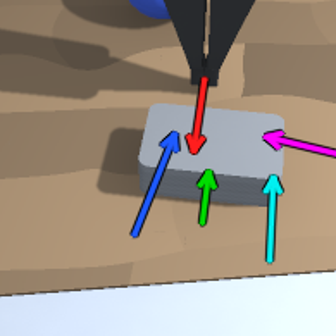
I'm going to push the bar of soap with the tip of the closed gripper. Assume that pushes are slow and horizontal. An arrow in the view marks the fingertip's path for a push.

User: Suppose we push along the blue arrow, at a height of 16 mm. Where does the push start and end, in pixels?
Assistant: From (134, 234) to (174, 134)

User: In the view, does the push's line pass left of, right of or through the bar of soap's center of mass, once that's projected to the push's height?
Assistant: Left of it

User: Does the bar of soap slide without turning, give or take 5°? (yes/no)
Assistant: no
